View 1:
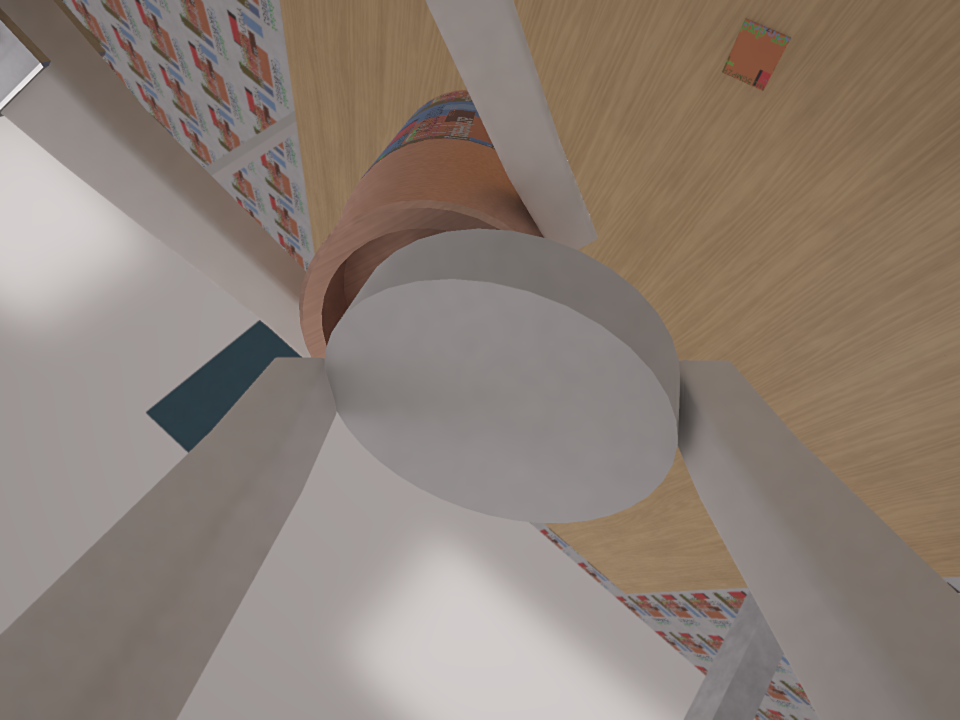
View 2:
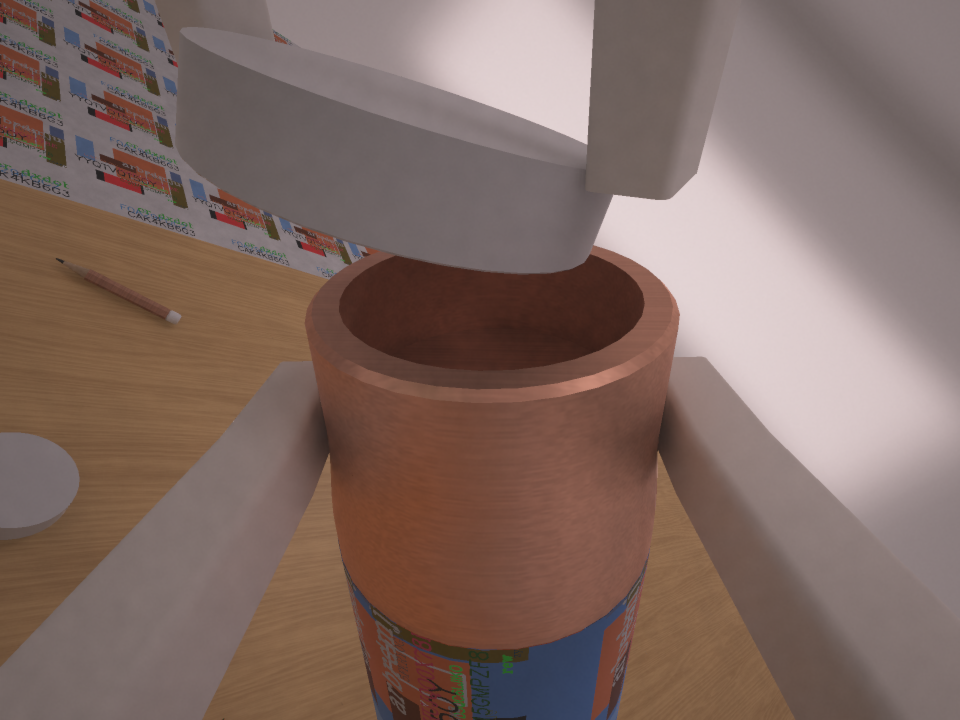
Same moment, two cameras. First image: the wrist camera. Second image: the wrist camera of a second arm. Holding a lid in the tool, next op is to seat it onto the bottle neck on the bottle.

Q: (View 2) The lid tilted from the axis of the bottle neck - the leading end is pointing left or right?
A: left
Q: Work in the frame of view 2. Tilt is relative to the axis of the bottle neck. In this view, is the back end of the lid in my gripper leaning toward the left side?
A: No
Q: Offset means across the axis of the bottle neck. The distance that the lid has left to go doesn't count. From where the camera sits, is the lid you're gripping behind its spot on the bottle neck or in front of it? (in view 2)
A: Behind
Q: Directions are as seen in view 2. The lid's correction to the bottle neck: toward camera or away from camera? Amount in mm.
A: Toward camera, 8.9 mm.
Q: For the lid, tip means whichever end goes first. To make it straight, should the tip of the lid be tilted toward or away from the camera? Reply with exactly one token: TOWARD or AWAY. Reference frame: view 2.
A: AWAY
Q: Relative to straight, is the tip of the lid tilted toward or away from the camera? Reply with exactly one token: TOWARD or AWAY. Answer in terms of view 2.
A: TOWARD
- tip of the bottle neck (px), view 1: [430, 333]
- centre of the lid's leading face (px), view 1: [507, 370]
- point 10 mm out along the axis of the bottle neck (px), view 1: [424, 361]
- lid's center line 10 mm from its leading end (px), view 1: [493, 413]
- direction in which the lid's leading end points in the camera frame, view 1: [0.27, -0.69, 0.68]
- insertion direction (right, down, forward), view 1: [0.04, -0.54, 0.84]
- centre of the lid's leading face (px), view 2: [400, 188]
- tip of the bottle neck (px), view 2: [490, 290]
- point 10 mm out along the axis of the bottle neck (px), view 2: [489, 221]
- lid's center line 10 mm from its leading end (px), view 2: [416, 116]
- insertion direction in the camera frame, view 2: [0.02, 0.85, 0.52]
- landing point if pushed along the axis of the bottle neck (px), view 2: [408, 270]
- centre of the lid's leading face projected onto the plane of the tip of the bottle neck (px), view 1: [508, 334]
